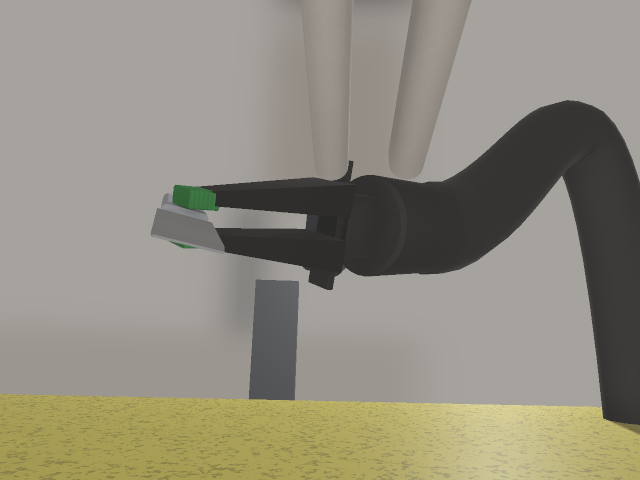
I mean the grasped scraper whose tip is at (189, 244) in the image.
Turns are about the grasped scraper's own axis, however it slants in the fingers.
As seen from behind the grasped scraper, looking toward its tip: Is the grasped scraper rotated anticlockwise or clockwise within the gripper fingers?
Anticlockwise
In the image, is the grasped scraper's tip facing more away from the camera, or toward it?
Toward
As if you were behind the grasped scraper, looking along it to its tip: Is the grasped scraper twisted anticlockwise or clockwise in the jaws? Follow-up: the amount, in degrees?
9° anticlockwise
